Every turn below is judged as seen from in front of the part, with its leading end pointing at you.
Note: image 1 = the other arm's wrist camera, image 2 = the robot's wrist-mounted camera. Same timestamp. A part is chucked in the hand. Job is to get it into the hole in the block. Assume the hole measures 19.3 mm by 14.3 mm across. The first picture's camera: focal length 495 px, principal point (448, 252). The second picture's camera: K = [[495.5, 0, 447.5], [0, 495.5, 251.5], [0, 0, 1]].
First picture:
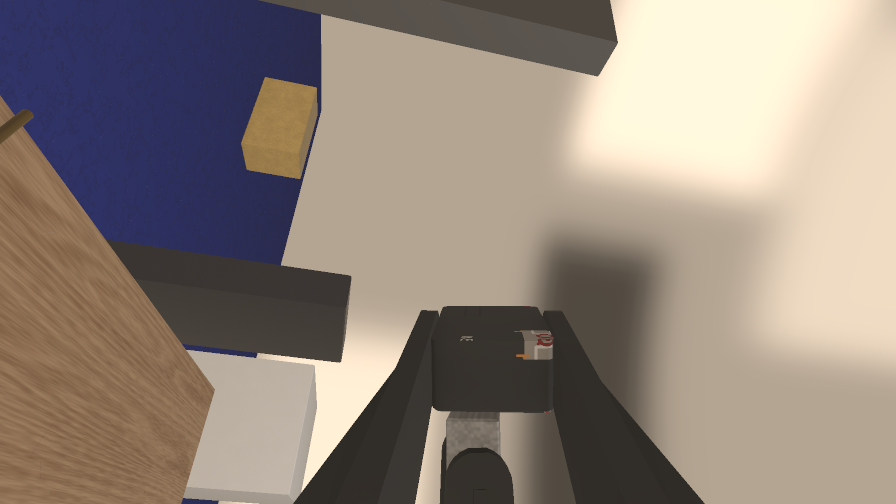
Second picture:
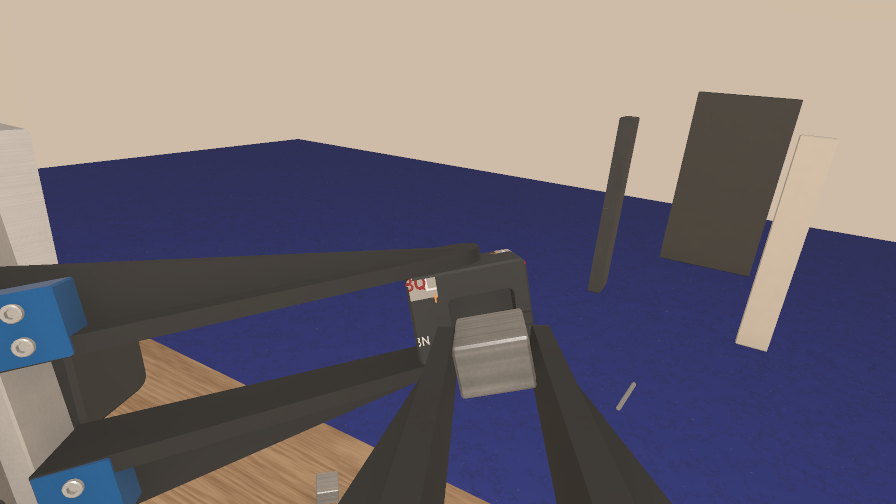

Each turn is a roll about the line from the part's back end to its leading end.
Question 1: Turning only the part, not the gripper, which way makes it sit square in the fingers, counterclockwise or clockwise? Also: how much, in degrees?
Counterclockwise, 9 degrees
